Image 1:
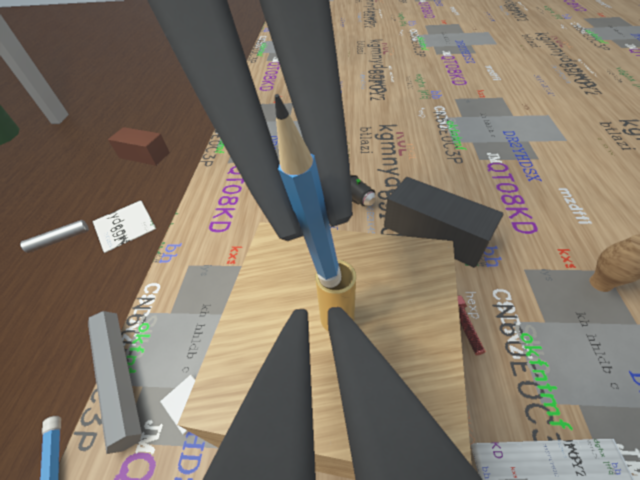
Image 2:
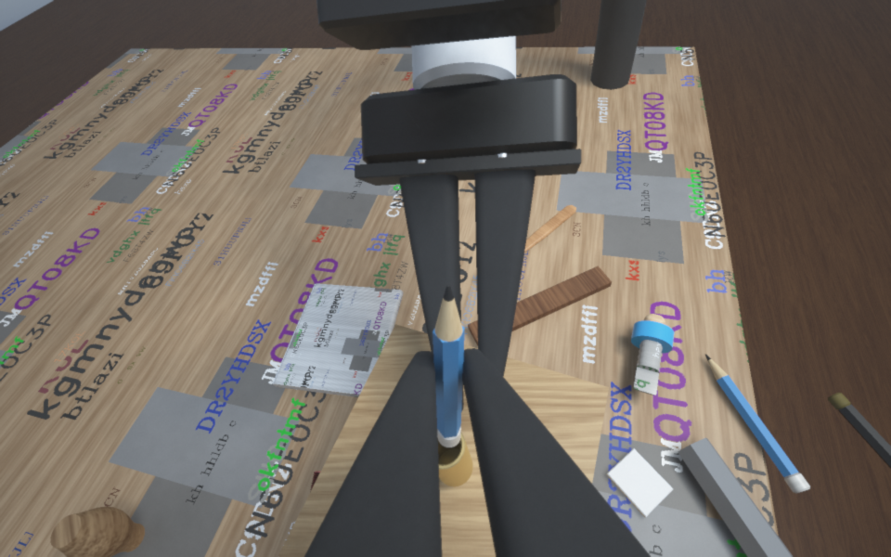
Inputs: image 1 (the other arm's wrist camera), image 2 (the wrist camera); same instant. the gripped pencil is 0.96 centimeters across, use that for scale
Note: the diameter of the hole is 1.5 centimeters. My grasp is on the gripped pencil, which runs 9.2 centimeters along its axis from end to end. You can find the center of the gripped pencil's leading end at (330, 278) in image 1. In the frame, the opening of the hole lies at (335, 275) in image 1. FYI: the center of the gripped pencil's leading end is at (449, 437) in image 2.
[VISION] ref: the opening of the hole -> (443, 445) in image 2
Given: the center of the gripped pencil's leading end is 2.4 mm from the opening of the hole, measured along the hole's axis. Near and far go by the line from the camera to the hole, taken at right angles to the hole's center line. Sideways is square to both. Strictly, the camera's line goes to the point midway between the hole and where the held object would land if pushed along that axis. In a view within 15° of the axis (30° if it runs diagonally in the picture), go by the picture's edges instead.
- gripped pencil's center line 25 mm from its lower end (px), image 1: (322, 251)
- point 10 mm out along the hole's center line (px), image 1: (335, 262)
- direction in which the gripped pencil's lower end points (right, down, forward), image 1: [0.14, 0.48, 0.87]
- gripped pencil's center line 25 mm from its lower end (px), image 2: (449, 408)
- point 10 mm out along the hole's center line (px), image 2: (439, 438)
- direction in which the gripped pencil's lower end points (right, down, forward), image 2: [0.00, 0.71, 0.70]
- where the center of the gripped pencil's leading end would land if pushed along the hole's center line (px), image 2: (449, 438)
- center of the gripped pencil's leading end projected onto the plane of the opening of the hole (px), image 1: (330, 281)

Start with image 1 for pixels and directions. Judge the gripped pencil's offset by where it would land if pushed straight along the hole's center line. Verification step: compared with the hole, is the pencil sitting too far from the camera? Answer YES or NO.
NO

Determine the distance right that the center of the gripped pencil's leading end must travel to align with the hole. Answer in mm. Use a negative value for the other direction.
+2

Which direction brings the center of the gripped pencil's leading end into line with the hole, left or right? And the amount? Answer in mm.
2 mm right

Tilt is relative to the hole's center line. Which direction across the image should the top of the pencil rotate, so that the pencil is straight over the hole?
Right

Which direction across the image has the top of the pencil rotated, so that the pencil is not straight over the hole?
Left

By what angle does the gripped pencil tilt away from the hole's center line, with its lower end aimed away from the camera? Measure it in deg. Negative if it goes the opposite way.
+10

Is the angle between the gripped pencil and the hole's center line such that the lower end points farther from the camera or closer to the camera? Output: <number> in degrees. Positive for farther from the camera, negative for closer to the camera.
+10

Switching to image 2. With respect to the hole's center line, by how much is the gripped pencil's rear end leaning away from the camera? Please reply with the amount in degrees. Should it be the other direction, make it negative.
+5

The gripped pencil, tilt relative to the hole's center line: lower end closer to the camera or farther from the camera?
closer
